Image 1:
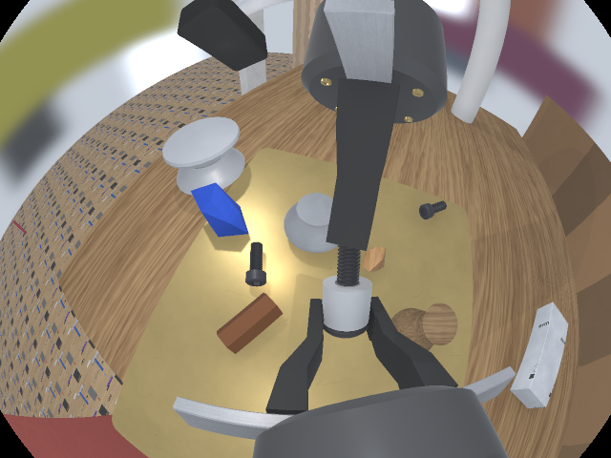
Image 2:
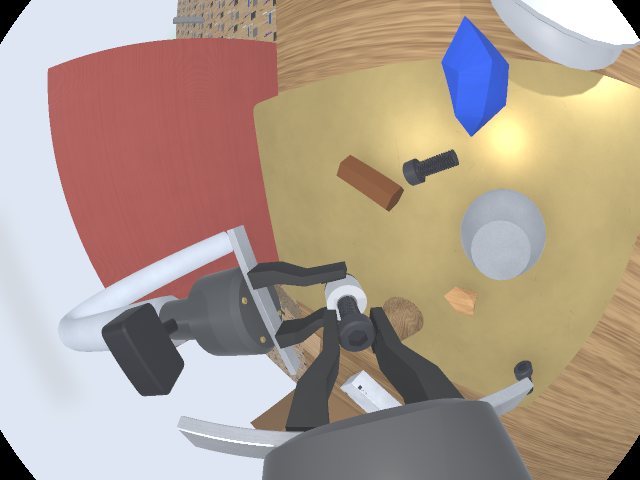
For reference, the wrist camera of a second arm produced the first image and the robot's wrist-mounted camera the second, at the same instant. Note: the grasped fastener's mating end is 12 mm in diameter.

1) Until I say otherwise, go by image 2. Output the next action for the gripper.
It's lined up and straight, so guide it straight in.
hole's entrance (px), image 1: [347, 282]
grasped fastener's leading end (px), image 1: [347, 282]
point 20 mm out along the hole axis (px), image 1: [349, 244]
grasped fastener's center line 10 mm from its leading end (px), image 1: [348, 264]
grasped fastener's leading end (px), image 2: [346, 304]
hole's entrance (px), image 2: [347, 303]
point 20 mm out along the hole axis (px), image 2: [352, 319]
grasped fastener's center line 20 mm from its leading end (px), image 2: [351, 319]
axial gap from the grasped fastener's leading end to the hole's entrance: 0.2 mm
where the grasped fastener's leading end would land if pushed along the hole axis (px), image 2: [346, 304]
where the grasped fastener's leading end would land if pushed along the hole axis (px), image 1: [347, 282]
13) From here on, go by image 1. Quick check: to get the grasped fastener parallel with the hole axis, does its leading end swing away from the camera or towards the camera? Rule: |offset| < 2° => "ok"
ok
